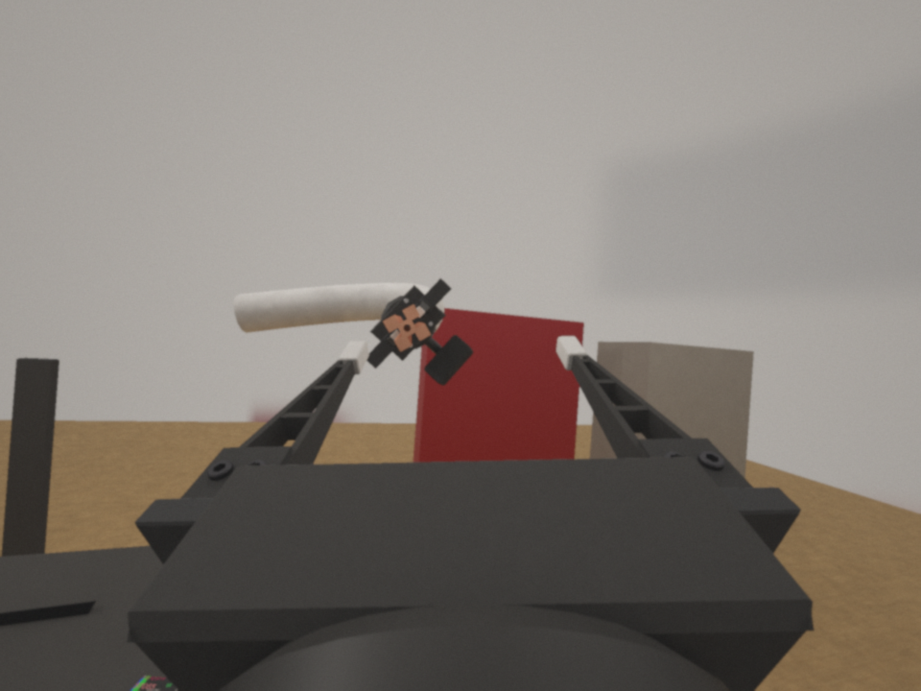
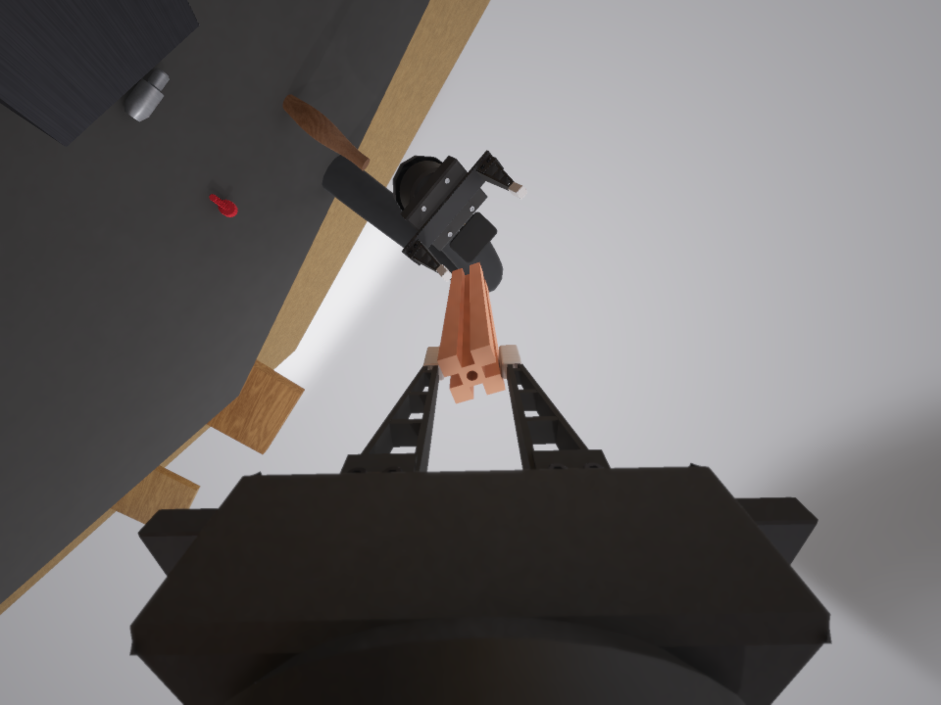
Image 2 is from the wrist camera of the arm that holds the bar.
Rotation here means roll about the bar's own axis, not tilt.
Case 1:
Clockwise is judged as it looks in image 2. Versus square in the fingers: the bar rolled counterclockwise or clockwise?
counterclockwise

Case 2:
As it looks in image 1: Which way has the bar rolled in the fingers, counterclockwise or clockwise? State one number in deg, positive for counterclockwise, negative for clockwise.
-17
